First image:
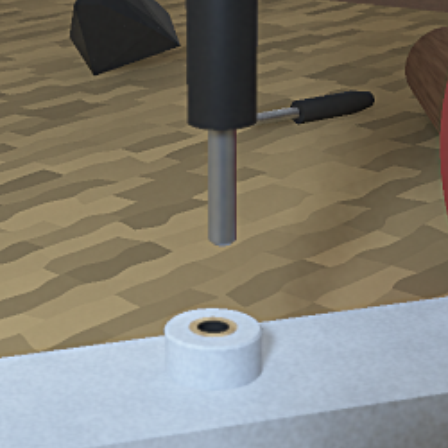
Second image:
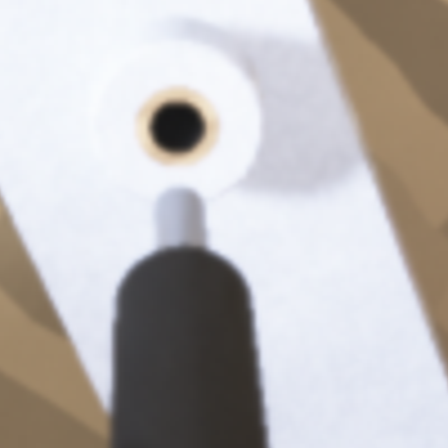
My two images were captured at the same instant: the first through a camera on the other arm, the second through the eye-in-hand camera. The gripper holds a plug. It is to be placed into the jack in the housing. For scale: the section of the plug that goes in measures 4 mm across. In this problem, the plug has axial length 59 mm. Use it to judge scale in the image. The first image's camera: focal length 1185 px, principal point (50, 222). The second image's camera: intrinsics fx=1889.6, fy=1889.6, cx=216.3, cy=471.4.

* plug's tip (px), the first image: (222, 242)
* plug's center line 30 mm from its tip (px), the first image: (221, 35)
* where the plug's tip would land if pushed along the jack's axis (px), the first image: (222, 327)
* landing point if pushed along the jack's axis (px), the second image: (176, 143)
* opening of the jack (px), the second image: (177, 127)
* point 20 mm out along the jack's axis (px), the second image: (181, 224)
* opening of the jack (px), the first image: (213, 326)
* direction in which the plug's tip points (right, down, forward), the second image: [-0.03, -0.51, 0.86]
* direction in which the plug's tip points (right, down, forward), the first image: [0.05, 0.94, 0.33]

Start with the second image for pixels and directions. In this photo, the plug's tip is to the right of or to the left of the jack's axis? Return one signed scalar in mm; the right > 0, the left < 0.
-0.1
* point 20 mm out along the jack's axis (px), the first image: (212, 198)

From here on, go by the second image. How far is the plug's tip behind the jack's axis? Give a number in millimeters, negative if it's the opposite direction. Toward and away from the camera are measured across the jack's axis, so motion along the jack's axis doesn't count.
+1.4
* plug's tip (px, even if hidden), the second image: (179, 206)
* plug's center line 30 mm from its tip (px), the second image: (187, 393)

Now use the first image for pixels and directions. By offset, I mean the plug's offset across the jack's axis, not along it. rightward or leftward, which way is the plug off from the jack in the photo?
rightward

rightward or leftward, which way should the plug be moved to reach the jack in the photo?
leftward
